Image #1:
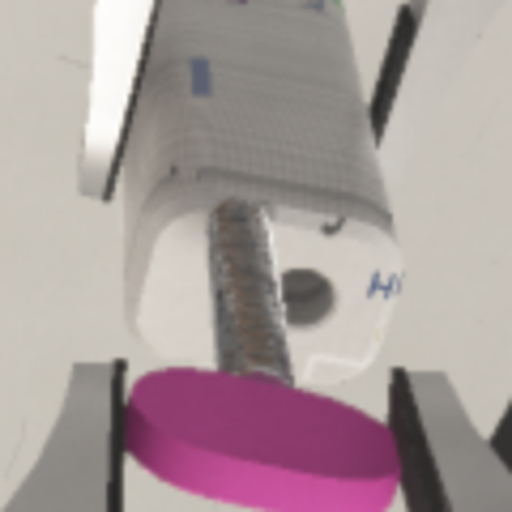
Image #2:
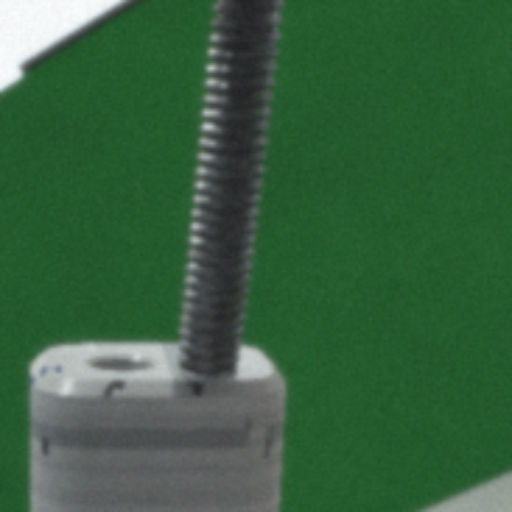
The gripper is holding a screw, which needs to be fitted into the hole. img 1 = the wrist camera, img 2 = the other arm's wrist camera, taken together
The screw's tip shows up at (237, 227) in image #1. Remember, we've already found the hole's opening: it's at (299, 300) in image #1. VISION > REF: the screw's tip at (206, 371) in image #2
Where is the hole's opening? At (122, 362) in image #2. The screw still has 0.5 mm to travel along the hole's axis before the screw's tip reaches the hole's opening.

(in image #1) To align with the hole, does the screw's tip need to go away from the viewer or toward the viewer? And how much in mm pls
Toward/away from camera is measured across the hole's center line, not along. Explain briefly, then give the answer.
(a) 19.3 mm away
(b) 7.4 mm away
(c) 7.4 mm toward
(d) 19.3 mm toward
Image #1: leading end at (237, 227), hole at (299, 300)
Image #2: leading end at (206, 371), hole at (122, 362)
Let g be the gap along the axis, d the offset away from image #1's camera, and s the offset to the right in image #1
s ≈ -4.0 mm
In image #1 it looks -6.0 mm out along the axis: 0.54 g + 0.84 d + 0.02 s = -6.0
In image #2 it looks -0.7 mm out along the axis: 0.97 g + 0.21 d - 0.09 s = -0.7
Solving: g = 0.5 mm, d = -7.4 mm
Final answer: b

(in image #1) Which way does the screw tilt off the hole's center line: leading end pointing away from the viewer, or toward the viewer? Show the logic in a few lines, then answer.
If it were straight, the screw would be seen about 31° from end-on
It's seen about 20° from end-on
Its rear end leans 31 - 20 = 11° toward the viewer, so its leading end points away from the viewer
Final answer: Away
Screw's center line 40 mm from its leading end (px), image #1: (264, 466)
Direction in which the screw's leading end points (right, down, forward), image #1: [0.01, -0.33, 0.94]
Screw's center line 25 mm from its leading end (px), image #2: (244, 44)
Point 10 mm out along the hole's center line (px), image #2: (124, 240)
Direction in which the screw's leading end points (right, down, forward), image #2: [-0.05, 0.88, 0.47]
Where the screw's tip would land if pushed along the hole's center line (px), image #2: (206, 378)
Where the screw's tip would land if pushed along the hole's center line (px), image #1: (237, 224)
